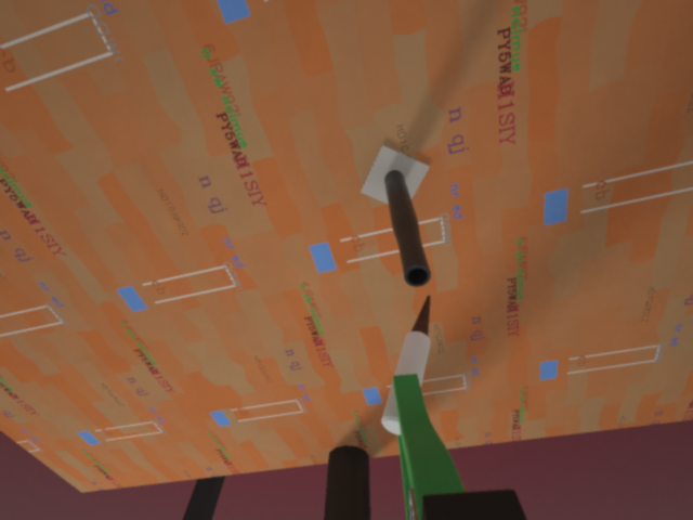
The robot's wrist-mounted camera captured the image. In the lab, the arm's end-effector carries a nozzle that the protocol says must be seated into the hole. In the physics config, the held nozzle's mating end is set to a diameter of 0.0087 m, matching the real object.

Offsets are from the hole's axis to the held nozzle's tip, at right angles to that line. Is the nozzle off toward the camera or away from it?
away
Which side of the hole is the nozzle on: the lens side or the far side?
the far side
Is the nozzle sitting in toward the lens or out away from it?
out
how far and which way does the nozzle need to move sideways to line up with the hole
3.0 mm left
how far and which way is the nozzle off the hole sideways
3.0 mm right
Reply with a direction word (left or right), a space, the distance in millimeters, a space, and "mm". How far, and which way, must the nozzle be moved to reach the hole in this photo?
left 3.0 mm
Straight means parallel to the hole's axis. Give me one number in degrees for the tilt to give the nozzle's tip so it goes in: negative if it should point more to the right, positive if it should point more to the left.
+19°
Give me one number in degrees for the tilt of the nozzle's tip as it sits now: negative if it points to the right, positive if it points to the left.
-19°
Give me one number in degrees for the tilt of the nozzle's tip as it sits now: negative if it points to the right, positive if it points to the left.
-19°
